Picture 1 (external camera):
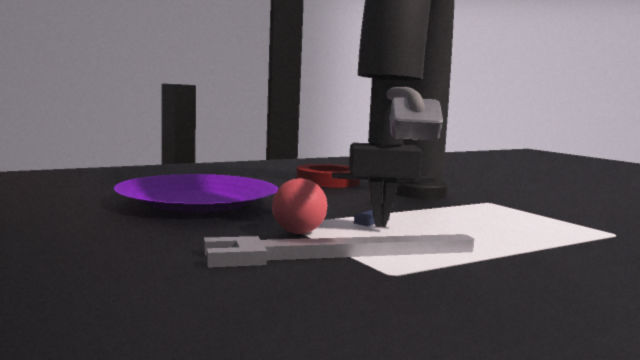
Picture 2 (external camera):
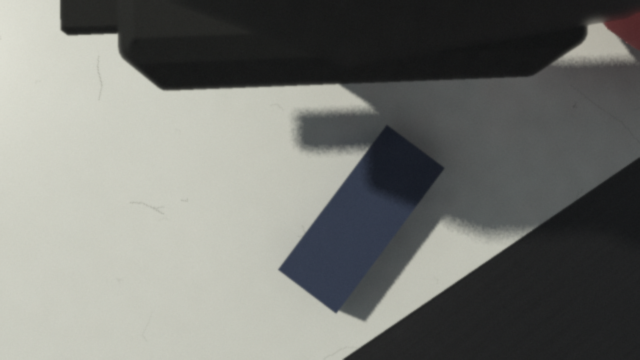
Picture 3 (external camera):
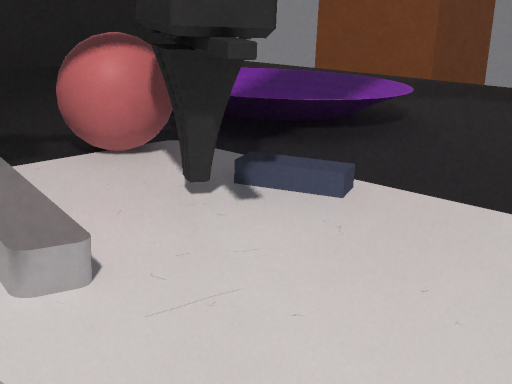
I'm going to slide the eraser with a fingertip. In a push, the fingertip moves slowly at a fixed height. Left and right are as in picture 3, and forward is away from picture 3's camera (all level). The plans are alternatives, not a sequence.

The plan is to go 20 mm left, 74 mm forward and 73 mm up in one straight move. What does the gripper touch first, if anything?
Nothing

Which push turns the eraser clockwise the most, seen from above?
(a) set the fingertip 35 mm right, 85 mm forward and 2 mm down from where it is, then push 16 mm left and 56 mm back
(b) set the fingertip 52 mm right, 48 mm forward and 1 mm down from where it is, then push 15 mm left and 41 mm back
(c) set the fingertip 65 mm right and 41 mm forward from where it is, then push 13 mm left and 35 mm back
(c)

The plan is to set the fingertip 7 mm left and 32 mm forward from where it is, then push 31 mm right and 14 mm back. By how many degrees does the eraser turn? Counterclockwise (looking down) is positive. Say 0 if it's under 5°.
13

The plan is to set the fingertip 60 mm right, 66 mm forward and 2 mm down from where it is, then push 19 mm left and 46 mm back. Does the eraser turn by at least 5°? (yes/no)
yes

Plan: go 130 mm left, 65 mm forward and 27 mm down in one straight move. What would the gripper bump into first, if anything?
The ball

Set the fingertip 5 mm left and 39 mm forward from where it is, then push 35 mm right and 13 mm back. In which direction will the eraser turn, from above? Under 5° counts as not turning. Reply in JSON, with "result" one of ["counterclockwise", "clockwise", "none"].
{"result": "none"}

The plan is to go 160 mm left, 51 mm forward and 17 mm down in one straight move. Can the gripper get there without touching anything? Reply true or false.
false

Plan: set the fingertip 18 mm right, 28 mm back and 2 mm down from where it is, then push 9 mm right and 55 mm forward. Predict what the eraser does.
It slides, and turns clockwise by about 30° (seen from above).

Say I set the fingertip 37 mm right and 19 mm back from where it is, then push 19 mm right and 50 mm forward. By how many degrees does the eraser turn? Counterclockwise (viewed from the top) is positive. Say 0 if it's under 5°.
55

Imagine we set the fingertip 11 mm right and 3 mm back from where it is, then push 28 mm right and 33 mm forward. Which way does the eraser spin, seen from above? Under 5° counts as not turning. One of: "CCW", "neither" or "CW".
CW

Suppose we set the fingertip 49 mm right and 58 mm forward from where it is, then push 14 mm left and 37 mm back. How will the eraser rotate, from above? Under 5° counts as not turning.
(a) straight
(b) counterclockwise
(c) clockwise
b

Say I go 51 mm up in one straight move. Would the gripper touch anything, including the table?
No.

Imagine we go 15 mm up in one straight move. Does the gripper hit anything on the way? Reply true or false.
false
